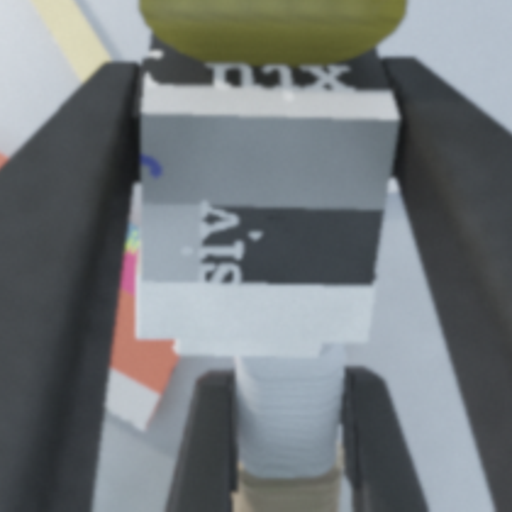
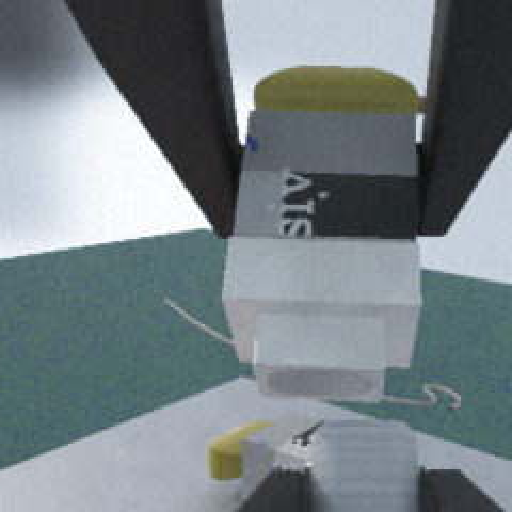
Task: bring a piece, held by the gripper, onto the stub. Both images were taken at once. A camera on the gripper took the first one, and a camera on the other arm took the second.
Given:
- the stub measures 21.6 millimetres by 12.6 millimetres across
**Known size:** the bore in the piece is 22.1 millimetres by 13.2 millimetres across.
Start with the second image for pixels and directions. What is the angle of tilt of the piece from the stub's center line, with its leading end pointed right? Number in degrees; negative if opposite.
-3
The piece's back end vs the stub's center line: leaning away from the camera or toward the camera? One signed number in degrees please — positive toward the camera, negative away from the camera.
-2
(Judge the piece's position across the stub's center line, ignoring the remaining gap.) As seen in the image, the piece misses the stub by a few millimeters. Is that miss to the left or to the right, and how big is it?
To the left, 8.9 mm
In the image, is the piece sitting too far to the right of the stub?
No
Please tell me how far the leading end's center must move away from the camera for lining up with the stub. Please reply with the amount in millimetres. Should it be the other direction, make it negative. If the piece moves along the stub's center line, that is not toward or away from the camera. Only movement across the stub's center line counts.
2.3
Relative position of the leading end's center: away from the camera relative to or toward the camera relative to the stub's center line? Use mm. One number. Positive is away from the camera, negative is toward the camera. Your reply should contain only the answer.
-2.3
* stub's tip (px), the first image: [290, 336]
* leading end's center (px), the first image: [245, 317]
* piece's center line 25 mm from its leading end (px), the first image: [253, 216]
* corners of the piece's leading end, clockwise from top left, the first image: [177, 279], [310, 282], [320, 358], [174, 355]
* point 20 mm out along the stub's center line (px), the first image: [293, 263]
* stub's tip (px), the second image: [363, 427]
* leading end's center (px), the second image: [319, 384]
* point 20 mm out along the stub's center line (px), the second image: [361, 338]
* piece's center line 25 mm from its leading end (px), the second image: [326, 280]
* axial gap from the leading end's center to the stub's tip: 8.6 mm
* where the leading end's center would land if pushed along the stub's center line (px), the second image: [319, 424]
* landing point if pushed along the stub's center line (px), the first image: [245, 347]
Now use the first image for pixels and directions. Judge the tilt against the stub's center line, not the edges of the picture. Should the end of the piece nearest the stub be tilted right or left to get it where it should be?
right
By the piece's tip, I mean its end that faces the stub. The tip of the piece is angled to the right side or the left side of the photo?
It is angled to the left side.
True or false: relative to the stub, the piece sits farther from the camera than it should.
False
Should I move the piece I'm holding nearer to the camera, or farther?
I should move it farther.
